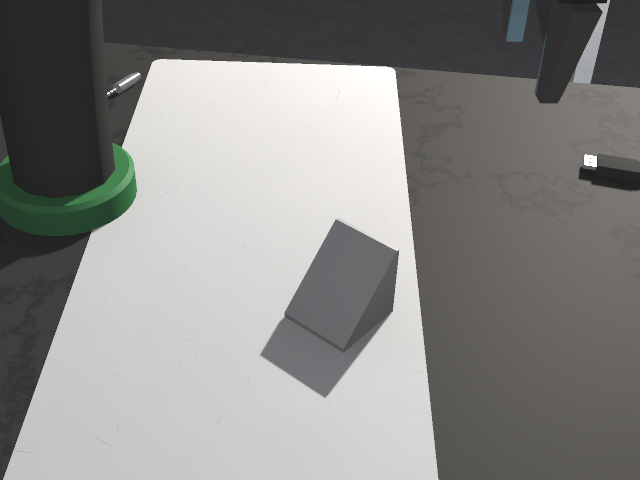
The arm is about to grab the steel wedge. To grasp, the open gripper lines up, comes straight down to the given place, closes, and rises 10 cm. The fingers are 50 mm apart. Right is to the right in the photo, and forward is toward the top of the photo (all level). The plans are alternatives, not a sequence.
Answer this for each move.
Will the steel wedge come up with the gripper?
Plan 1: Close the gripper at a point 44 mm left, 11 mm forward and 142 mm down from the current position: No.
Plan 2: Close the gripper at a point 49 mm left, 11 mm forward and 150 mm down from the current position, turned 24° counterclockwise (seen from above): No.
